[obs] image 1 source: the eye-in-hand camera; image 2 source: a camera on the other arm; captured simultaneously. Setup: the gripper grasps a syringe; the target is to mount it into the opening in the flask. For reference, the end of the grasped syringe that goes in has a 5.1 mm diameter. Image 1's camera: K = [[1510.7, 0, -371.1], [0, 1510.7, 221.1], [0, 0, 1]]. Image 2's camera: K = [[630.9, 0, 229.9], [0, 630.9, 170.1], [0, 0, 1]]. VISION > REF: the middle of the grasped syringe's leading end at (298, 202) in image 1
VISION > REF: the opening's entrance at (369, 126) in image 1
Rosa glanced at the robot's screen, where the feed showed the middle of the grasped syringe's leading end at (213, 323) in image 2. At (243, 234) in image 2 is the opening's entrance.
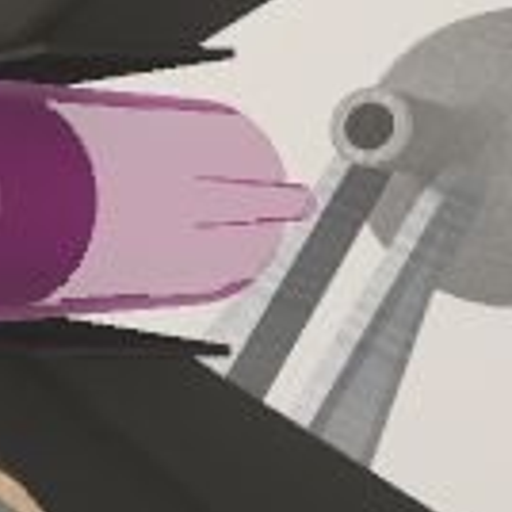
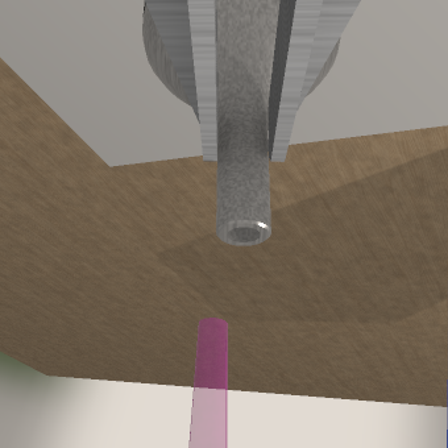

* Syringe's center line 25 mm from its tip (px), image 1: (182, 202)
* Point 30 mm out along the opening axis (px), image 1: (248, 100)
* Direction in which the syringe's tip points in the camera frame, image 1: [0.75, -0.01, 0.66]
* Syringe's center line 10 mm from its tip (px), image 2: (210, 393)
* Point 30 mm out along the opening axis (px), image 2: (245, 418)
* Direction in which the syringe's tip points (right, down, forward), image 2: [0.02, -0.81, 0.58]
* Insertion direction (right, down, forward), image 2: [0.00, -0.84, 0.54]
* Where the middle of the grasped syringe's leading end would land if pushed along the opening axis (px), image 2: (214, 209)
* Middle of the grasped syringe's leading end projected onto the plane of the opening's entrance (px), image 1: (370, 211)
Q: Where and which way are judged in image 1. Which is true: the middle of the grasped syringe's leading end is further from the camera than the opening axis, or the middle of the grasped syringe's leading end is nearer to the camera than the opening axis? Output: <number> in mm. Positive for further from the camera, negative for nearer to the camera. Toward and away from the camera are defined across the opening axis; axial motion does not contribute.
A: -2.4
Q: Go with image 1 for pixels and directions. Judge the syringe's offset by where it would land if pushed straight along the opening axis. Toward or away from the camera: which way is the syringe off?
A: Toward the camera
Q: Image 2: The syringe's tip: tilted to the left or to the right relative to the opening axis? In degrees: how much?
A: 1 degree right
